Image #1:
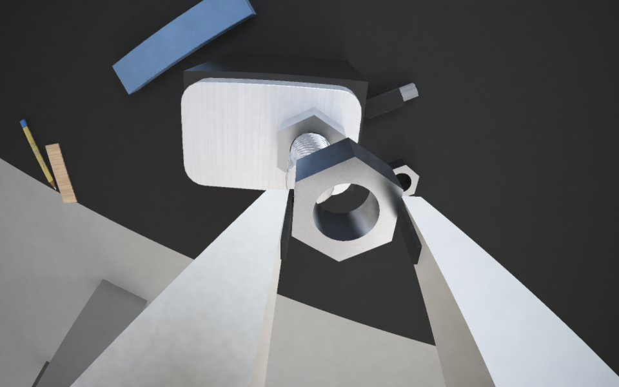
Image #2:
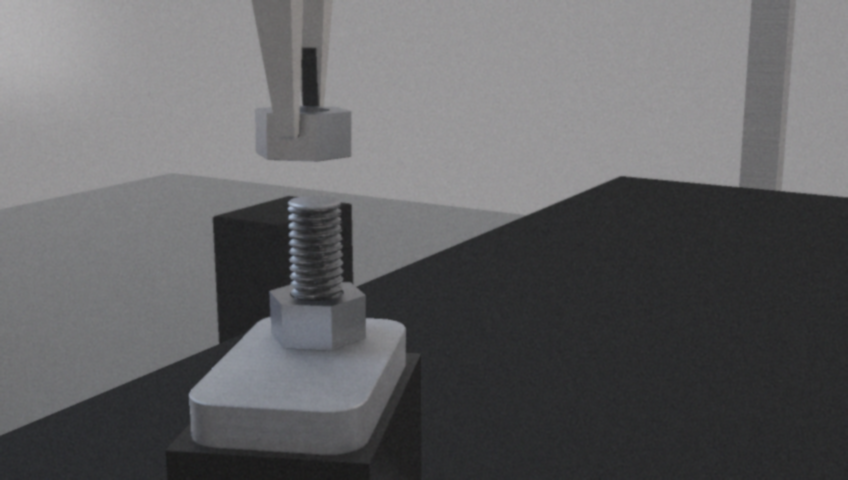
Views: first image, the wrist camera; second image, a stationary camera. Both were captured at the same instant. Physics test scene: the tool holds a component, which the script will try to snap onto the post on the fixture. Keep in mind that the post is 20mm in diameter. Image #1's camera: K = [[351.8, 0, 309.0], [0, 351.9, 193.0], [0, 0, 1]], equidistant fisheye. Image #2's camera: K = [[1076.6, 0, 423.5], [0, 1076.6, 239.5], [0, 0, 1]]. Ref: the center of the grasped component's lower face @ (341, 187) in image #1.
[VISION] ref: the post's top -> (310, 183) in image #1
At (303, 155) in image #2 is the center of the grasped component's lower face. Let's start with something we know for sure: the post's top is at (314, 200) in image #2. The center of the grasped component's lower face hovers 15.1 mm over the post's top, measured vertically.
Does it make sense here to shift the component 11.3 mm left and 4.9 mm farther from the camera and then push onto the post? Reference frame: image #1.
Yes. It's already straight, so go ahead.
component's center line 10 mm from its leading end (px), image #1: (344, 202)
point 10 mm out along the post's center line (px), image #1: (309, 195)
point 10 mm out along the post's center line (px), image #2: (313, 173)
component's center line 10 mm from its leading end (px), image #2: (303, 128)
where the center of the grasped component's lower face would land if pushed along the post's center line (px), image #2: (304, 194)
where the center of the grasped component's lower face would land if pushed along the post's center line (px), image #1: (338, 170)
